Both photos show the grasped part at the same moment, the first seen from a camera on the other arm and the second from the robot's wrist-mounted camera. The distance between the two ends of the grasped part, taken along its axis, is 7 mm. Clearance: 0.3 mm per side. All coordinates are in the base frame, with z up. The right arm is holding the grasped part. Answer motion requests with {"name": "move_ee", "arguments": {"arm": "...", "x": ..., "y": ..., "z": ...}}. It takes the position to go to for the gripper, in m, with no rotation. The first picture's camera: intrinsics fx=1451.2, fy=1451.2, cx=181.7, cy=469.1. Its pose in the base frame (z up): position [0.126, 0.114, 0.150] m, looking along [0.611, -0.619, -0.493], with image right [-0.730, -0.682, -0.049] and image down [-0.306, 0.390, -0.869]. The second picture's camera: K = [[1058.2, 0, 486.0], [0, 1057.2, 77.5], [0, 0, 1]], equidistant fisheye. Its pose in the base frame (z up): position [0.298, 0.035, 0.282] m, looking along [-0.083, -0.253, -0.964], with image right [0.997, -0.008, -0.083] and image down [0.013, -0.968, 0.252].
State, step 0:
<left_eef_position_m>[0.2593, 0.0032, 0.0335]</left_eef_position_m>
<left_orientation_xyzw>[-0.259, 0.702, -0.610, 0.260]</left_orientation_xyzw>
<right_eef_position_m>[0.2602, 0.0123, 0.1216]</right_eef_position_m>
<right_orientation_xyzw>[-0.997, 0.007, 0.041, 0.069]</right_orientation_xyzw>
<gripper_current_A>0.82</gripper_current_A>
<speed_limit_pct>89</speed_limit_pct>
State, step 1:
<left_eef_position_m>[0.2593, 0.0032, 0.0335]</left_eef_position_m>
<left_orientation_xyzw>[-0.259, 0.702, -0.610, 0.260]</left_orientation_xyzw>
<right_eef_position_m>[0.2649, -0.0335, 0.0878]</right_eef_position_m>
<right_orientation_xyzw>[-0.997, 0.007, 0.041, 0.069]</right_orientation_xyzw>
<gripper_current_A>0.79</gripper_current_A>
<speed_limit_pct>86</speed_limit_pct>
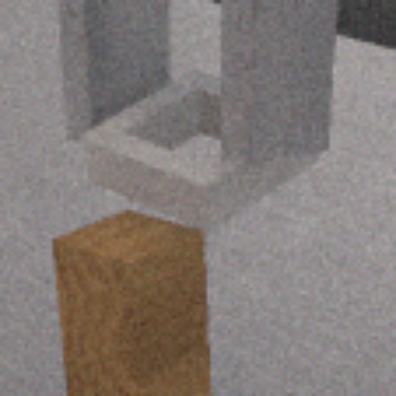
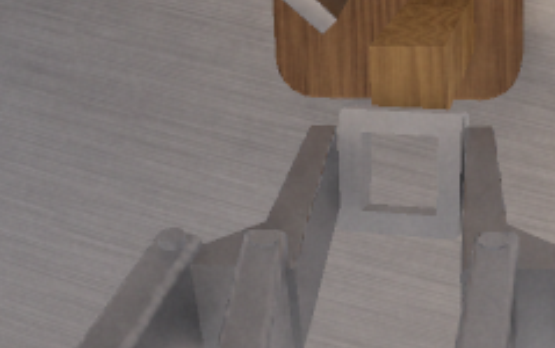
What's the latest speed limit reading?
86%

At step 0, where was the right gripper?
[0.2602, 0.0123, 0.1216]
